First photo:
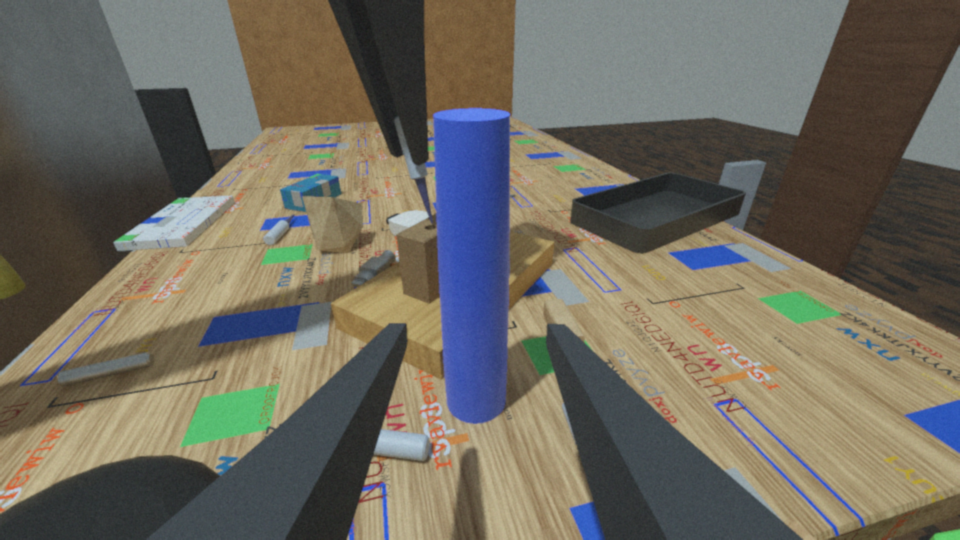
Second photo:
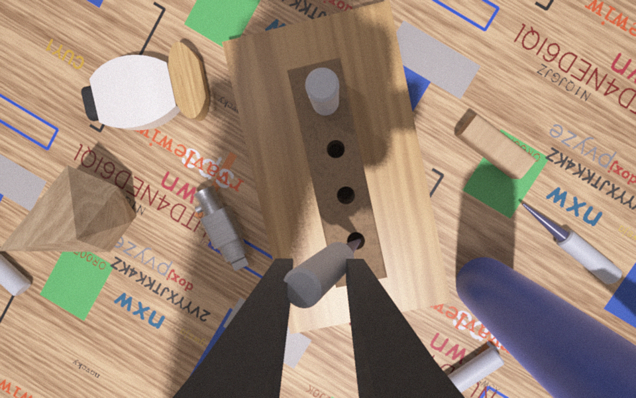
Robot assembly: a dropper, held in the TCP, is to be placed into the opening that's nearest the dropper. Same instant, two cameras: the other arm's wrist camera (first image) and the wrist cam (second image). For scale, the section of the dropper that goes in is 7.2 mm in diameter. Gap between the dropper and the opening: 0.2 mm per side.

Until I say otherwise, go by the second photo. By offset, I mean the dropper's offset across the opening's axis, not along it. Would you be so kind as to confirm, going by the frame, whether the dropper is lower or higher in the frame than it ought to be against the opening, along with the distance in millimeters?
Higher, 0.7 mm
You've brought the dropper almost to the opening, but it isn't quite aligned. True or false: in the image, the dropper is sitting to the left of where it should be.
False
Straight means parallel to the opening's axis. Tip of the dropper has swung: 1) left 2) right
2
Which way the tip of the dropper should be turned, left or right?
It should be turned to the left.
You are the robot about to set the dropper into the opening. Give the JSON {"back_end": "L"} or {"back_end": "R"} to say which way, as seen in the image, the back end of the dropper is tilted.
{"back_end": "L"}
